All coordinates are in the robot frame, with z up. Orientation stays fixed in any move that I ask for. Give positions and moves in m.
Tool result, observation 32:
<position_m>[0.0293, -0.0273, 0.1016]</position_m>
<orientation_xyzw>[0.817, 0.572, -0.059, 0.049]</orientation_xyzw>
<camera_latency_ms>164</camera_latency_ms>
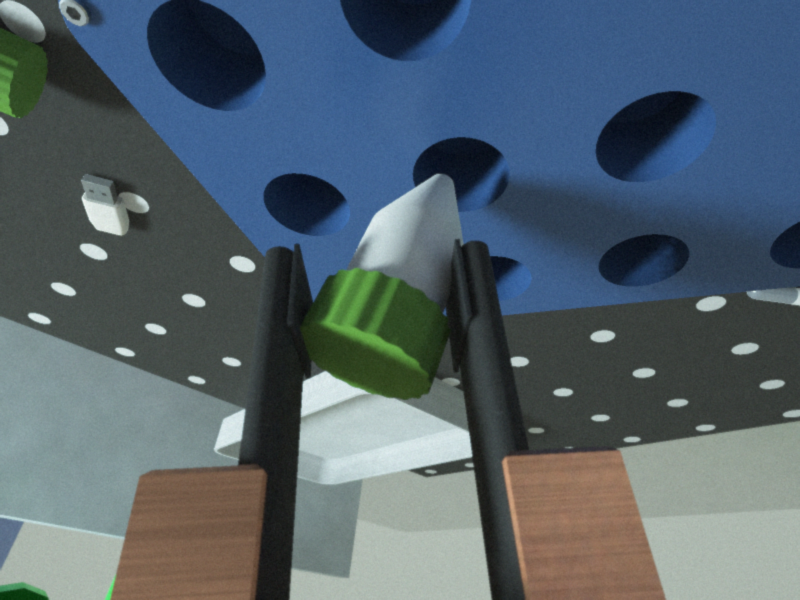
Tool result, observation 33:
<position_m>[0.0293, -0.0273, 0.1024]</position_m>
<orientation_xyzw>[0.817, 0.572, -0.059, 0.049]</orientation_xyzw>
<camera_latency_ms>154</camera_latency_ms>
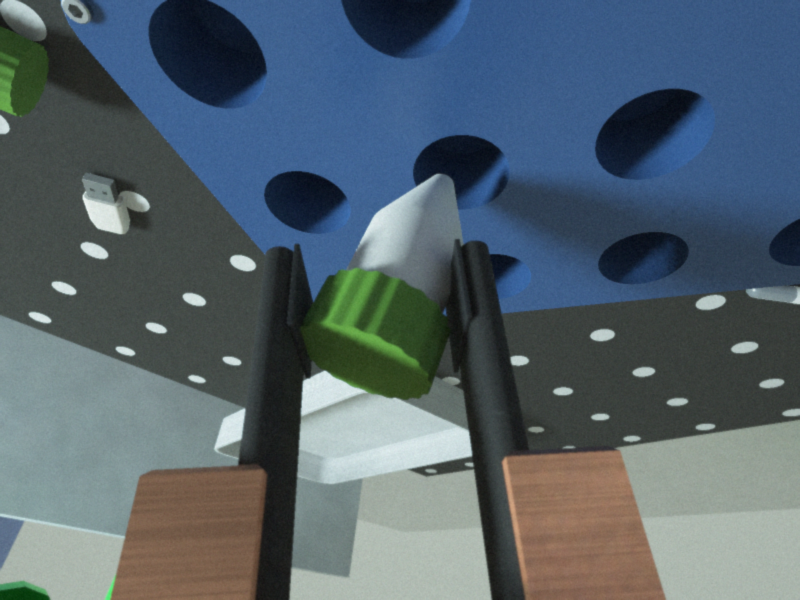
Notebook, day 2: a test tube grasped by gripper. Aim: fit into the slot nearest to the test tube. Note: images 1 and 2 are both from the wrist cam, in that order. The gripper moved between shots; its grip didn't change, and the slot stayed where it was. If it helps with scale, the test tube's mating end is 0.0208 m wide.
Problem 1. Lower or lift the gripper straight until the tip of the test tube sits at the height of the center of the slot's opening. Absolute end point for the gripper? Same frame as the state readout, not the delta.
[0.0293, -0.0273, 0.0994]
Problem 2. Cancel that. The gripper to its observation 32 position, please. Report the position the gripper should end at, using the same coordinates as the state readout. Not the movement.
[0.0293, -0.0273, 0.1016]
